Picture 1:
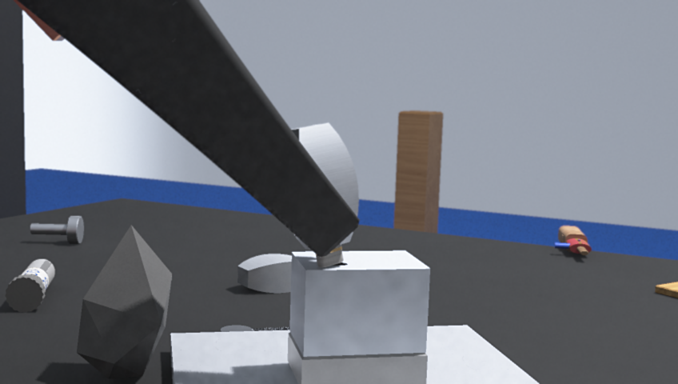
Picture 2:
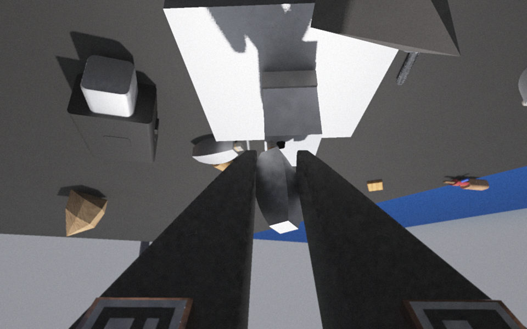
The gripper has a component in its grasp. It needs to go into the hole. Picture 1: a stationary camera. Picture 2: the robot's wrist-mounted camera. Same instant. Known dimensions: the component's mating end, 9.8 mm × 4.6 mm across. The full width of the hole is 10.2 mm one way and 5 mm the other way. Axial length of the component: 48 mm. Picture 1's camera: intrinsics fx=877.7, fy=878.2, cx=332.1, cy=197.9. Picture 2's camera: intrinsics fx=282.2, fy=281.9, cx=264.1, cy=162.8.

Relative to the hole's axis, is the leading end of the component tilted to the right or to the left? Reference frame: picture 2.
left

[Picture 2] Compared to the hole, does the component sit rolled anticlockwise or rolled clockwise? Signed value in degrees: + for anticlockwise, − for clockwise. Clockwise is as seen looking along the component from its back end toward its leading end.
24.7

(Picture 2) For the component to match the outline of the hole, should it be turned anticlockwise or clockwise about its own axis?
clockwise

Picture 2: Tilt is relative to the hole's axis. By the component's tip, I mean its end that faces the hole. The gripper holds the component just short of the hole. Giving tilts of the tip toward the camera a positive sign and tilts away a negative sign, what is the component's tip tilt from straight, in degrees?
-11.0°

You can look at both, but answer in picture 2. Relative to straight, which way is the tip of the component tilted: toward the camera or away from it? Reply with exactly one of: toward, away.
away

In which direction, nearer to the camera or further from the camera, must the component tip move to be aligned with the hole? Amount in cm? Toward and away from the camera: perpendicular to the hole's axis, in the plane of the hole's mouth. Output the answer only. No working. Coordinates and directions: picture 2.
0.19 cm further

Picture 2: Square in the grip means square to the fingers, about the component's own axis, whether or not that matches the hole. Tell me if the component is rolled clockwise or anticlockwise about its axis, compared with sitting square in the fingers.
anticlockwise
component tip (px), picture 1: (331, 264)
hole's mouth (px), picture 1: (333, 264)
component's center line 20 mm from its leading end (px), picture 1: (320, 207)
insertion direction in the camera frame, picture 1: [-0.03, 0.99, 0.14]
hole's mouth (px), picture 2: (280, 145)
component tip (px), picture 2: (272, 145)
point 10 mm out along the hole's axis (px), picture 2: (281, 161)
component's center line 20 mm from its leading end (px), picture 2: (277, 176)
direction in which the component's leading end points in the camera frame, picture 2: [-0.09, -0.83, 0.55]
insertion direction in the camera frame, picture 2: [-0.02, -0.92, 0.38]
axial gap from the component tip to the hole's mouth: 0.10 cm
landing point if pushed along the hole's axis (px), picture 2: (272, 144)
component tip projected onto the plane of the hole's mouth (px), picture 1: (330, 266)

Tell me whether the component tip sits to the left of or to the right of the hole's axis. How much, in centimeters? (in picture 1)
0.08 cm left

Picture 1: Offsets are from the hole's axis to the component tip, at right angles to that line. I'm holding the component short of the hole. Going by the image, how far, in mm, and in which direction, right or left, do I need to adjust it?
0.8 mm, right
